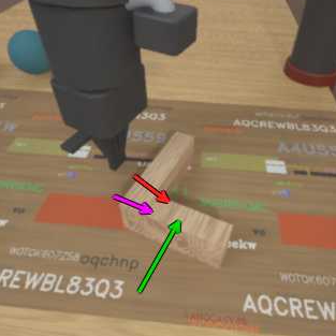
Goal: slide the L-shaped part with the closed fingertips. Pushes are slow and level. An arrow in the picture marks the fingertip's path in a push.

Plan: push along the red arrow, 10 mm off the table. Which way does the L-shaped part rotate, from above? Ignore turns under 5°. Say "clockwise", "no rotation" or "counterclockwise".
no rotation
